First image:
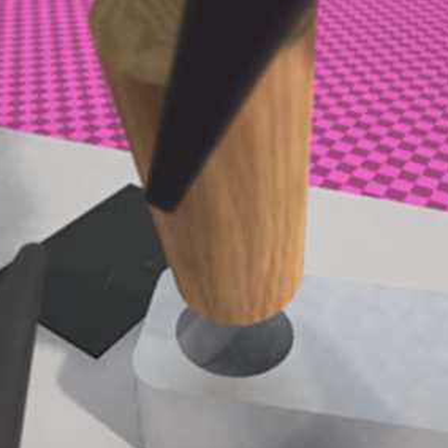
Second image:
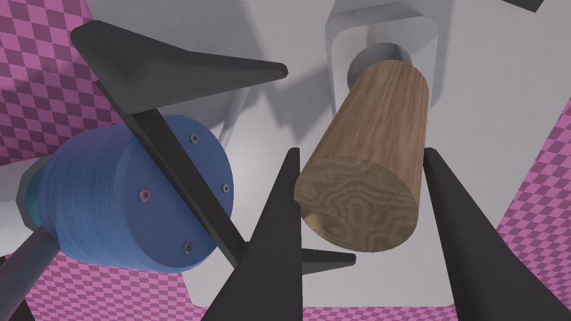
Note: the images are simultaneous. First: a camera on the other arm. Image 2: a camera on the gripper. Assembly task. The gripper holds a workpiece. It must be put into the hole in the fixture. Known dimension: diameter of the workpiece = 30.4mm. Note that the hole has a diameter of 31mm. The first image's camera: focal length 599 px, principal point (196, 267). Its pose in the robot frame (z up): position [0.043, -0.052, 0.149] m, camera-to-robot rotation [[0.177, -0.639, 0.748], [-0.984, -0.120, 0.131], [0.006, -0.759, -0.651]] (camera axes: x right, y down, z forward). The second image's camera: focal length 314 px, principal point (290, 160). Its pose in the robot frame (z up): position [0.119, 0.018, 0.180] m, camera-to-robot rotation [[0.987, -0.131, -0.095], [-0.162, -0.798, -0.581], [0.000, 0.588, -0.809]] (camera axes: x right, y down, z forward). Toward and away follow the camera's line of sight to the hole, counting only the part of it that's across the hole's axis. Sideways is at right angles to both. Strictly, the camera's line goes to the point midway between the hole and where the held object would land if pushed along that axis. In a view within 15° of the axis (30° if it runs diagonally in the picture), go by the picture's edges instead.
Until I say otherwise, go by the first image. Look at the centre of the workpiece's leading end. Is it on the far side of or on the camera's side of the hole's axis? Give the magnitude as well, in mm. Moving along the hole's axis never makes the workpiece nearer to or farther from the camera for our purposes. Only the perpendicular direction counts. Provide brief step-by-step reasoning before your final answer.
The first image: tip at (237, 266), hole at (234, 330)
The second image: tip at (389, 96), hole at (379, 75)
Let g be the gap along the axis, d the offset away from the first image's camera, and s the offset to the right in the first image
s ≈ -0.3 mm
In the first image it looks 15.1 mm out along the axis: 0.69 g + 0.73 d = 15.1
In the second image it looks -1.0 mm across the axis (right is positive): 0.92 d - 0.4 s = -1.0
Solving: g = 23.2 mm, d = -1.2 mm
Answer: 1.2 mm to the camera's side
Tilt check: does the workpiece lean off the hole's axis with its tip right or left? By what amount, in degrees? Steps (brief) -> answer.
Tip at (237, 266)
30 mm back along its center line: (227, 190)
If it were straight, that would be at (245, 153)
The difference has a component of 15.1 px left
At about 5.08 px/mm, that's 15.1 / 5.08 = 3.0 mm
Its tail end leans asin(3.0 / 30) = 6° that way, so its tip points right
Answer: 6° right
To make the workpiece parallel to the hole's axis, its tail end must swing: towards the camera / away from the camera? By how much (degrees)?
21° away
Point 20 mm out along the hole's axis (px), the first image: (238, 273)
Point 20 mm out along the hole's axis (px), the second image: (390, 93)
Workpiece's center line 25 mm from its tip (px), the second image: (380, 123)
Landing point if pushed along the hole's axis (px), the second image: (376, 75)
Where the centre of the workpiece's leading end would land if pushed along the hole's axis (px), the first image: (233, 334)
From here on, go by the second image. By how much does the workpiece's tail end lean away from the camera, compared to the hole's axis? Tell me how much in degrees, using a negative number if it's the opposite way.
-14
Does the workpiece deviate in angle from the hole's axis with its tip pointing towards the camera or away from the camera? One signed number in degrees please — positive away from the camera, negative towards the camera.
14
